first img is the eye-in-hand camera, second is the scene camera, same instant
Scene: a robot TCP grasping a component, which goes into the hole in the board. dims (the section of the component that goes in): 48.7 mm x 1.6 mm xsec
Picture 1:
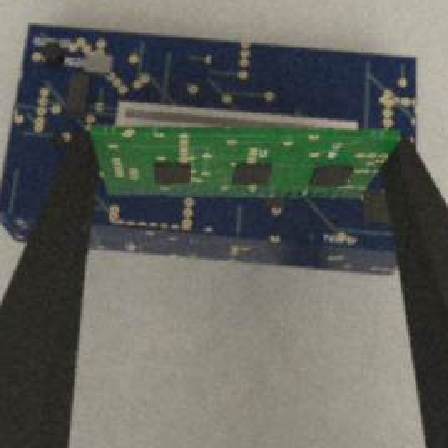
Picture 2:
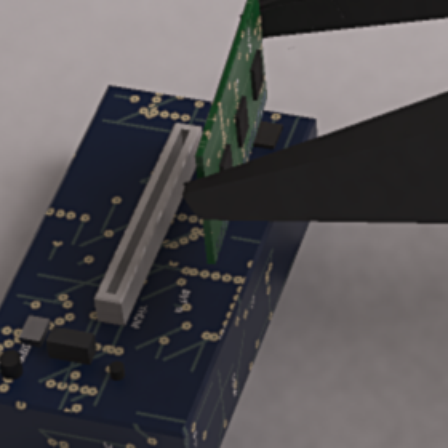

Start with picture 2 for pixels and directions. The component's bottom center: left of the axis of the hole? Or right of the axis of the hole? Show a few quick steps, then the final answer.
Bottom at (238, 178), hole at (149, 209)
Gap along the axis ≈ 13.7 mm
Pushed straight in, it lands at (243, 225)
Its miss has a component of 91.4 px right
Scale that way ≈ 4.78 px/mm
Offset = 91.4 / 4.78 = 19.1 mm
=> right
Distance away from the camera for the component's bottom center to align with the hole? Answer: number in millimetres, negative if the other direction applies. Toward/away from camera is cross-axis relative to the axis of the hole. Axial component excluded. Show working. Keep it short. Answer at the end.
Picture 2: bottom at (238, 178), hole at (149, 209)
Picture 1: bottom at (233, 192), hole at (237, 122)
Let g be the gap along the axis, d the offset away from picture 2's camera, and s the offset to the right in picture 2
s ≈ 19.1 mm
In picture 2 it looks 3.6 mm out along the axis: 0.7 g + 0.71 d - 0.02 s = 3.6
In picture 1 it looks 1.5 mm across the axis (right is positive): 0.89 d + 0.45 s = 1.5
Solving: g = 13.8 mm, d = -8.0 mm
=> 8.0
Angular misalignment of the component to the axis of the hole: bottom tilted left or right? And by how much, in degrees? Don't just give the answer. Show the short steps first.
Bottom at (238, 178)
30 mm back along its center line: (227, 72)
If it were straight, that would be at (227, 72)
The difference has a component of 0.0 px right
At about 5.03 px/mm, that's 0.0 / 5.03 = 0.0 mm
Its tail end leans asin(0.0 / 30) = 0° that way
=> 0 degrees
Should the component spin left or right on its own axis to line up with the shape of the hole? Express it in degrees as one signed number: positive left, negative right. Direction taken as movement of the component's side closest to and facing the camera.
5
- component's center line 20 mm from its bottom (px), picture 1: (240, 156)
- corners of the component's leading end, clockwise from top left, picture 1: (111, 187), (355, 190), (356, 198), (111, 194)
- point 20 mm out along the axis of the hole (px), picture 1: (243, 82)
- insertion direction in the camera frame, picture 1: [-0.02, 0.31, 0.95]
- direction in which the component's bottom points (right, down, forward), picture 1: [-0.02, 0.31, 0.95]
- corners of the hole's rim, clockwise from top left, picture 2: (181, 128), (190, 130), (115, 294), (105, 292)
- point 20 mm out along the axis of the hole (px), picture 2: (140, 141)
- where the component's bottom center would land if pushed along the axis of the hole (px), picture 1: (230, 212)
